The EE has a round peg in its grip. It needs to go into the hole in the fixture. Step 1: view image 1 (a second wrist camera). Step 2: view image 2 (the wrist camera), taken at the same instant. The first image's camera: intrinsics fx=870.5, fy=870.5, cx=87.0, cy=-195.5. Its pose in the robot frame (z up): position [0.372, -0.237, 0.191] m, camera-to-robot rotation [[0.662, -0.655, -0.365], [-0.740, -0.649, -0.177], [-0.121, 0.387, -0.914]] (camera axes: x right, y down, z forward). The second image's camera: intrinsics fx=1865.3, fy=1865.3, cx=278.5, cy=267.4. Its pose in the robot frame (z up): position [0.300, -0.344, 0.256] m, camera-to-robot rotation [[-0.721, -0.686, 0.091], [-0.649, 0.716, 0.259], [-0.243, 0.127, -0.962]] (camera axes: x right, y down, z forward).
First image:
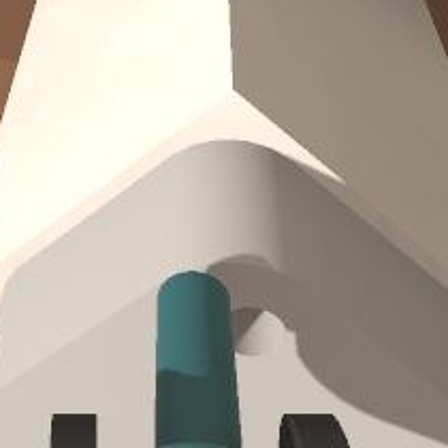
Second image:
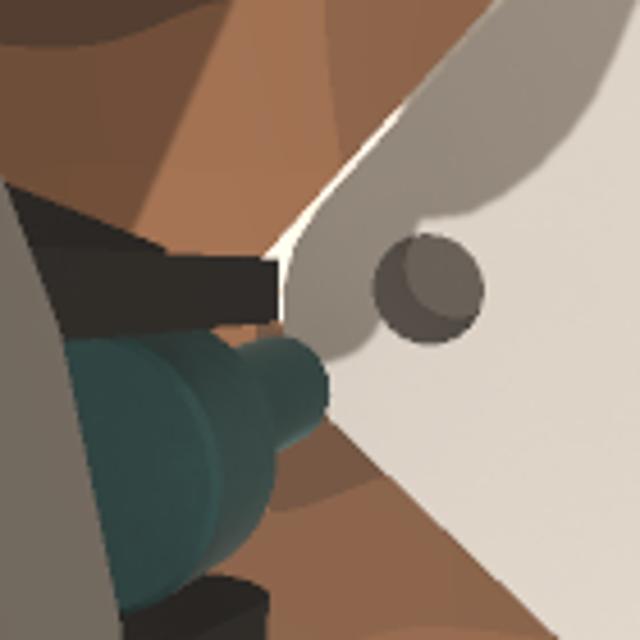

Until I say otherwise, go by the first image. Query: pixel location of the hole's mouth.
(250, 332)

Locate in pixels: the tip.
(193, 295)

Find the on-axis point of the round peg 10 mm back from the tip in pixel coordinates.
(195, 373)

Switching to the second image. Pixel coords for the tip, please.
(282, 387)

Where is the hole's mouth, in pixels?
(428, 289)

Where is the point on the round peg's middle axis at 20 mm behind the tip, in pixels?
(176, 433)

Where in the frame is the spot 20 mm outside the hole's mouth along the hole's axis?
(378, 331)

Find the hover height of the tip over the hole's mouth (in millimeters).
4.0

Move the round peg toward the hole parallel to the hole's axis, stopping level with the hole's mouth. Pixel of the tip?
(294, 377)

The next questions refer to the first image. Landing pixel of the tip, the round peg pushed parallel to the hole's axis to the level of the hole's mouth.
(193, 264)

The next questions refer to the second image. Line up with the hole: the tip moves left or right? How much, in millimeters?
10.5 mm right

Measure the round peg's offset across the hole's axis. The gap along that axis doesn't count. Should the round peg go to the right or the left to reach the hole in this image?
The right

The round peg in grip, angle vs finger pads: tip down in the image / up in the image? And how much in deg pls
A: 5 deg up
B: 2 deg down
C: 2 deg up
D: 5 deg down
A

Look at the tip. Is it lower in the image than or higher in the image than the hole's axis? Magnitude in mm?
7.4 mm lower

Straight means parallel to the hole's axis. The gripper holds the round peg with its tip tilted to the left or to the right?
The tip is tilted to the right.

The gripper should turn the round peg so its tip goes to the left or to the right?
So the tip goes to the left.

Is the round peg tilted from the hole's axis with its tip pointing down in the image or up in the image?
down

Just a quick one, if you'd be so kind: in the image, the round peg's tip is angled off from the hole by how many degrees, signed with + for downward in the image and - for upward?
+2°

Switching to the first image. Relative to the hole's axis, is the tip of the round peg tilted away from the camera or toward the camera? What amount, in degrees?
7 deg away
